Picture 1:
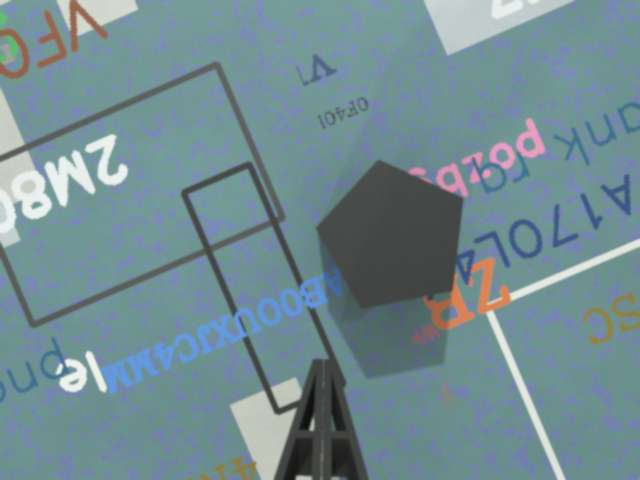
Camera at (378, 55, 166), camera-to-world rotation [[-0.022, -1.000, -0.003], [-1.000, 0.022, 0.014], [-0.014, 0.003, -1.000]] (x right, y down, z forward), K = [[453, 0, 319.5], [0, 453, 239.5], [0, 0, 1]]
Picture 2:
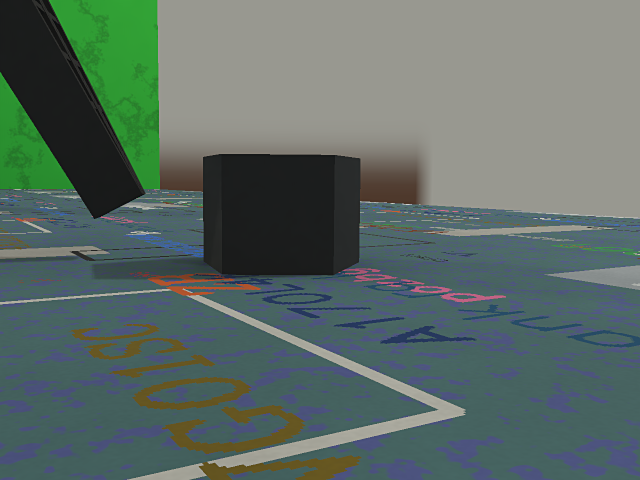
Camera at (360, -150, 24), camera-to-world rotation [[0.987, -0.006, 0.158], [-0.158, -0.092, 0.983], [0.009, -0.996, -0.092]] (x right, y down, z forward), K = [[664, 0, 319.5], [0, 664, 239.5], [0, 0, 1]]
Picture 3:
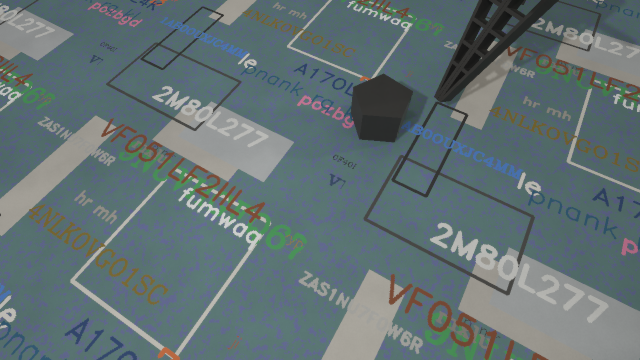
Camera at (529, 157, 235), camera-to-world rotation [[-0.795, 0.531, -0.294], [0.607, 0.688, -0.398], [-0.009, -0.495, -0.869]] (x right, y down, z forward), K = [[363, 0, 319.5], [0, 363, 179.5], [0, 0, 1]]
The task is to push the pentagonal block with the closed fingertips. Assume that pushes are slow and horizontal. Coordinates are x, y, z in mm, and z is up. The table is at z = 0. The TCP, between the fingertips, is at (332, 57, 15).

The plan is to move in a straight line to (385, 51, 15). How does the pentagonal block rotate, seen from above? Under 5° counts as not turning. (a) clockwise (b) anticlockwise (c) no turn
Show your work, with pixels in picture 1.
The push goes from (323, 377) to (336, 218).
In picture 1, it goes mostly up.
The center of mass is at (387, 237).
The push's line passes left of the center of mass.
Pushing up, left of the center of mass, turns it clockwise.
Answer: a

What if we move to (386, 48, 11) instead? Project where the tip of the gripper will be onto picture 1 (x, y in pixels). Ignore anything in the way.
(345, 216)

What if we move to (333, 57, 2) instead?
(323, 364)

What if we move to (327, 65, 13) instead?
(298, 389)
